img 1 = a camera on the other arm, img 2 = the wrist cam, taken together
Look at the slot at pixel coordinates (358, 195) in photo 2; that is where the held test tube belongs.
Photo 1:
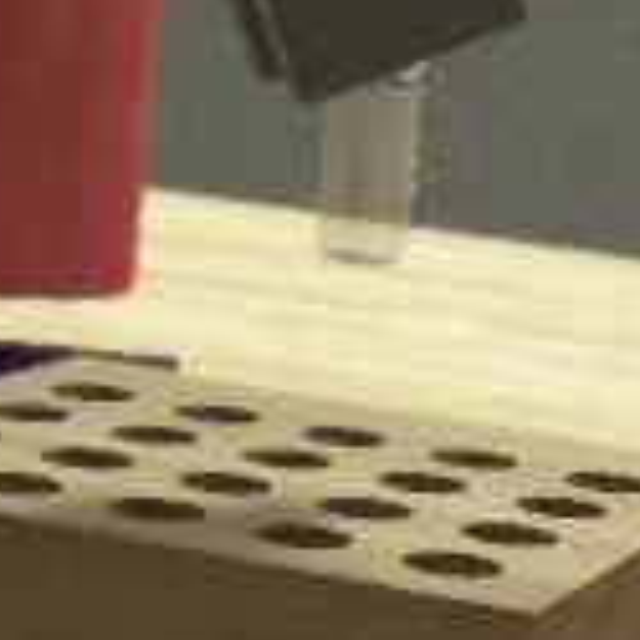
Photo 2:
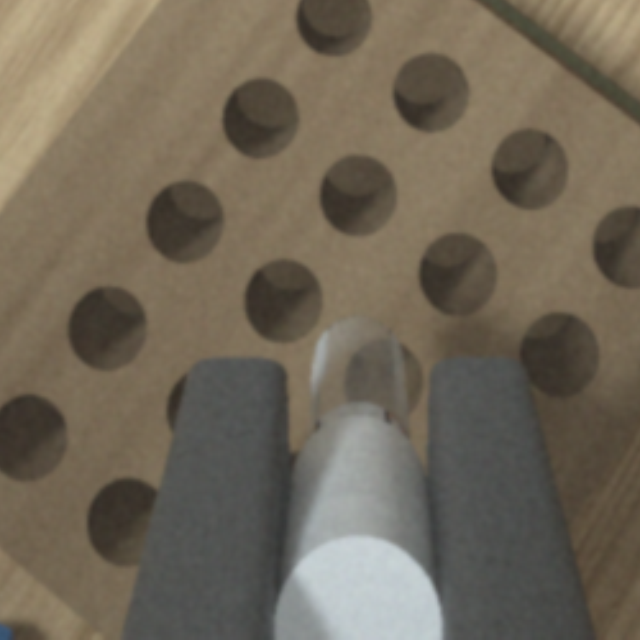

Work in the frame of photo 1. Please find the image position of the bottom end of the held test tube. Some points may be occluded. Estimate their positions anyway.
[359, 258]

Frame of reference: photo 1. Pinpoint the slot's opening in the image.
[422, 483]

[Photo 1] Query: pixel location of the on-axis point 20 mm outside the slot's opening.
[441, 288]

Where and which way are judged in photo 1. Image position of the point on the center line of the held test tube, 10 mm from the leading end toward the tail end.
[368, 158]

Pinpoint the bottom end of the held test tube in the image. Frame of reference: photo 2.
[358, 360]

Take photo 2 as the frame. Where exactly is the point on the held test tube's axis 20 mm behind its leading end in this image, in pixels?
[358, 478]

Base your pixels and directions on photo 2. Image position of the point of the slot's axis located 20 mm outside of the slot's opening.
[358, 256]

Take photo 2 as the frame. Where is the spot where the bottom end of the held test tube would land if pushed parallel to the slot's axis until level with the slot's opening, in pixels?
[358, 272]

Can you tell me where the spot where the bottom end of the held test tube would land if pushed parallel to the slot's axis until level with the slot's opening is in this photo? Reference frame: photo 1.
[338, 480]

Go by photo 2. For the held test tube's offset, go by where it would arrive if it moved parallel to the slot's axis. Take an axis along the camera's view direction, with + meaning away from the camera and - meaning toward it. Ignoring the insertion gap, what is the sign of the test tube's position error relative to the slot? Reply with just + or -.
+

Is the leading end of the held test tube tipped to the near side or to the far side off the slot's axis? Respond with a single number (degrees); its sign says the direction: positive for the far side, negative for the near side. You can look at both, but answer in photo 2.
0

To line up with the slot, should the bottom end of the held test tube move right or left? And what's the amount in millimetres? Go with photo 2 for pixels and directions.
0.0 mm

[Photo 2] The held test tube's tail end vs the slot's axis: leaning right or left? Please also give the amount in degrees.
0°
